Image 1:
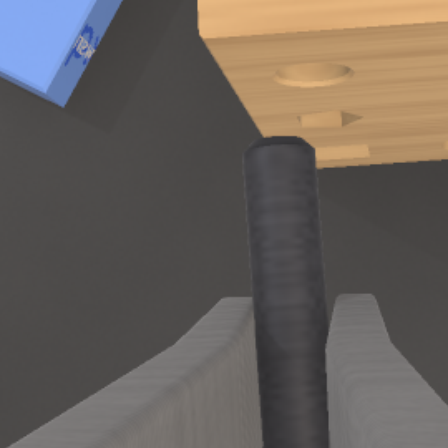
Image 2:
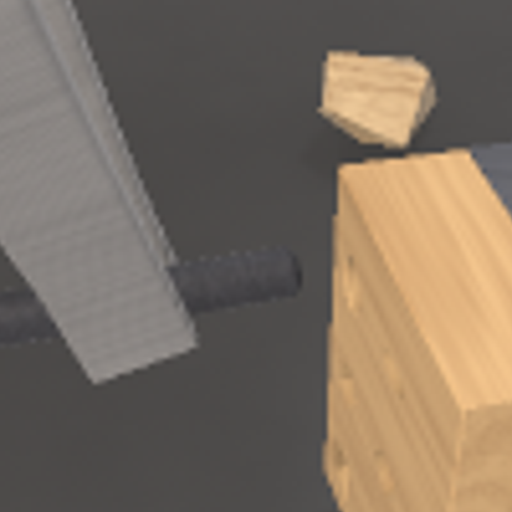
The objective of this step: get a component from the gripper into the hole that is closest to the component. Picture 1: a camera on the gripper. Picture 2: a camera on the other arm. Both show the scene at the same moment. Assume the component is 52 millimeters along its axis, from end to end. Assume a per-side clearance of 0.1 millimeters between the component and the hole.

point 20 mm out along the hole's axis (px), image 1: (323, 241)
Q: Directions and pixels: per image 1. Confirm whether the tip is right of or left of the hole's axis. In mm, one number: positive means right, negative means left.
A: -4.6
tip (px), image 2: (297, 270)
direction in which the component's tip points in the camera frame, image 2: [0.94, -0.13, 0.31]
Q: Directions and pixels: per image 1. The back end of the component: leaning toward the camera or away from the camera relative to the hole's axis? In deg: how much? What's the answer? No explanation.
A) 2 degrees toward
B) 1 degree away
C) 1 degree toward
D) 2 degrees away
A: D
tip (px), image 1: (277, 141)
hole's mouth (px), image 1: (313, 75)
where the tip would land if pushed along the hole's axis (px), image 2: (344, 263)
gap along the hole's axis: 7.9 mm
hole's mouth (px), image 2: (351, 285)
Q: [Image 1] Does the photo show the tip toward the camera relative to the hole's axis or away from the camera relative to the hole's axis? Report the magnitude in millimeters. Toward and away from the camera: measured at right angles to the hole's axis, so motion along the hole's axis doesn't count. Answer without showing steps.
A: toward, 0.7 mm
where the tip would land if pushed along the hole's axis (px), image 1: (274, 75)
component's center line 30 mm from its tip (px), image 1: (297, 398)
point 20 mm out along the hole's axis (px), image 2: (230, 303)
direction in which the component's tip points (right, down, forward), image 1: [-0.08, -0.99, 0.09]
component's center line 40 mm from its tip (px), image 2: (51, 311)
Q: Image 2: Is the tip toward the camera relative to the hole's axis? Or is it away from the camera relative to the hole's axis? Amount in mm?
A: away, 2.7 mm
